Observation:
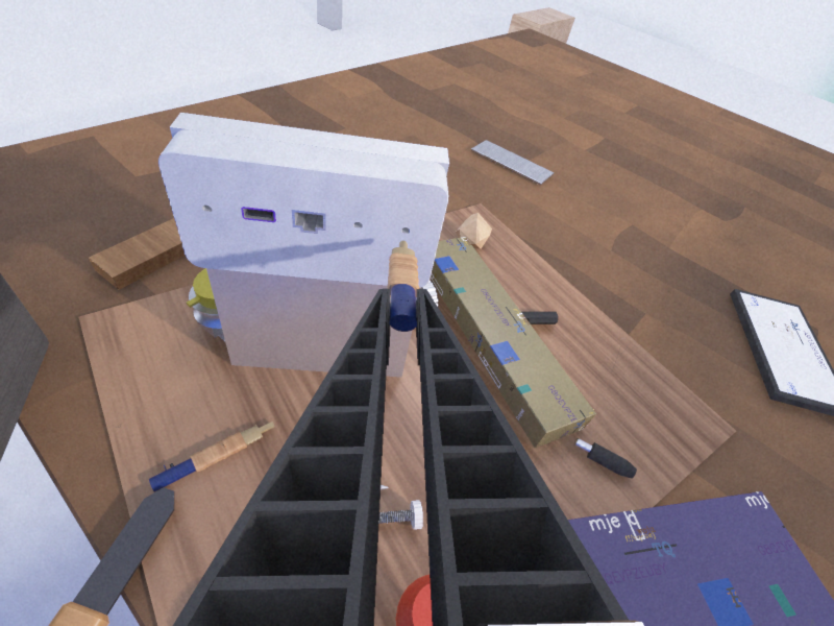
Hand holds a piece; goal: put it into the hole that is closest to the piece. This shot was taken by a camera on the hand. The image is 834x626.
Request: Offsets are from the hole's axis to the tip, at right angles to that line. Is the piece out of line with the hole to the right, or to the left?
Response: left
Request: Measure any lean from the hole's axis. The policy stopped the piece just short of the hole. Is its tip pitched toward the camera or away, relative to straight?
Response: Its tip is pitched away from the camera.
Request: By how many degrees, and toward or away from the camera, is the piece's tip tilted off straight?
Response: 20 degrees, away from the camera.
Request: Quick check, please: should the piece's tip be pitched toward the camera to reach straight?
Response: Yes
